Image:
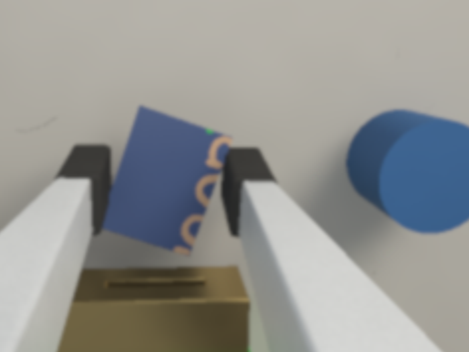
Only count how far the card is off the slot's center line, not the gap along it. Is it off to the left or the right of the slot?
left
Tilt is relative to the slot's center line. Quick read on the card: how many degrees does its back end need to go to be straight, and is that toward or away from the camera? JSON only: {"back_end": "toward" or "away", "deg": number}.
{"back_end": "toward", "deg": 2}
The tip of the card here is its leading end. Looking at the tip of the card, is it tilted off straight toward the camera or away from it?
Toward
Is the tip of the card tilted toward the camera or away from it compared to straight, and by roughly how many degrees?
Toward the camera, 2°
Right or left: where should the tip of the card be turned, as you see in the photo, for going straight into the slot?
right
